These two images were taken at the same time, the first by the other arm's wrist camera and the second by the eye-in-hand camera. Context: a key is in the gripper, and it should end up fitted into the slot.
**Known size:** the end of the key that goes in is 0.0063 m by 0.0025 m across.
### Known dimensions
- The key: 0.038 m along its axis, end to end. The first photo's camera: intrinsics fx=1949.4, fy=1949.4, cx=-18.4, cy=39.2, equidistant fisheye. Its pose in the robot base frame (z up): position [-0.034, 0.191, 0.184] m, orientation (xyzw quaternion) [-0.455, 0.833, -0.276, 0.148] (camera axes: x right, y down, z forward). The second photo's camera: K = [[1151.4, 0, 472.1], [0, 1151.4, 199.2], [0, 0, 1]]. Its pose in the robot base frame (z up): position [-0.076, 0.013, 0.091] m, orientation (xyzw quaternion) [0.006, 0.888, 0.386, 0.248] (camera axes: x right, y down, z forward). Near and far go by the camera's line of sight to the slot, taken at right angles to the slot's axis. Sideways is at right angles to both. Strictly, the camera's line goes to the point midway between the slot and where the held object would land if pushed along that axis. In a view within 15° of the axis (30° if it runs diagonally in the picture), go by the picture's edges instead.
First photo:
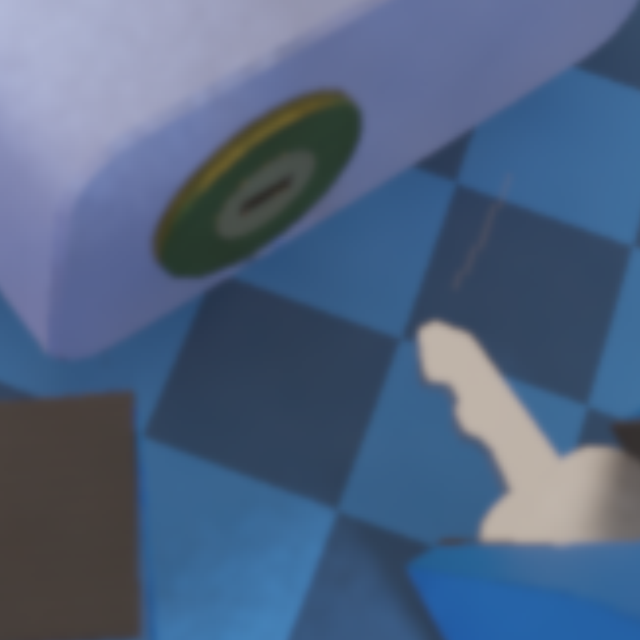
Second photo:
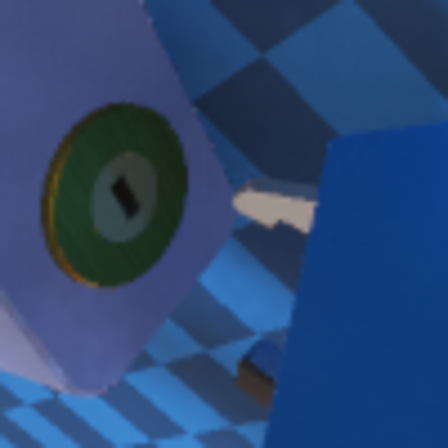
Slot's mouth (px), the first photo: (266, 194)
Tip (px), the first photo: (423, 331)
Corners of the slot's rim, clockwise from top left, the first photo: (241, 202), (294, 171), (290, 186), (238, 217)
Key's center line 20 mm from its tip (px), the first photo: (542, 496)
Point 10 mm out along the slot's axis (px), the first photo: (327, 266)
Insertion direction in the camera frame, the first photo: [-0.54, -0.68, 0.50]
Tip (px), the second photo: (239, 197)
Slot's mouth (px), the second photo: (125, 197)
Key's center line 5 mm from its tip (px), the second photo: (273, 203)
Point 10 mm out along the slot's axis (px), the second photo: (181, 211)
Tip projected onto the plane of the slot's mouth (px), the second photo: (118, 170)
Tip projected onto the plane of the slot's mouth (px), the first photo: (296, 182)

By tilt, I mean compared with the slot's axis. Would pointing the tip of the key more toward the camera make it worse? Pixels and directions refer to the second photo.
Yes

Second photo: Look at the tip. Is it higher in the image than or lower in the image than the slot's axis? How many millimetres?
Higher, 3 mm

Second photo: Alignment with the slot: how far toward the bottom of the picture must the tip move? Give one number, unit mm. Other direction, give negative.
3

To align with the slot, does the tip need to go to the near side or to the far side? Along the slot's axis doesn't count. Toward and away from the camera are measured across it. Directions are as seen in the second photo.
Far side

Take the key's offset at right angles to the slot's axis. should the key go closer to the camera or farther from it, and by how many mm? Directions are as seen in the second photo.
farther from the camera, 3 mm

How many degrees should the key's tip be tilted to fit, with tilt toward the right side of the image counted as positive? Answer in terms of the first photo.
-4°

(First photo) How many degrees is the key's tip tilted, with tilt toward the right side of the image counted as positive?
4°

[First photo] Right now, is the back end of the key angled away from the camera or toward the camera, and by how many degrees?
Away from the camera, 4 degrees

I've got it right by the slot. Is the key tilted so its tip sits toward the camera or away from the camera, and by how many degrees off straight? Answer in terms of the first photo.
Tip toward the camera, 4°
